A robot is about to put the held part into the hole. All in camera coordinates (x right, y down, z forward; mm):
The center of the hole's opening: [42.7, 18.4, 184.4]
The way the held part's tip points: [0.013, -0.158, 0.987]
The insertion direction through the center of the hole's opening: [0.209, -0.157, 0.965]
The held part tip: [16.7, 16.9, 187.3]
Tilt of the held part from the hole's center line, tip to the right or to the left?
Left

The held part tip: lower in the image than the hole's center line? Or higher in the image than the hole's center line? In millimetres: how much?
Higher, 1.0 mm

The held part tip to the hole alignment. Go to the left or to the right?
Right
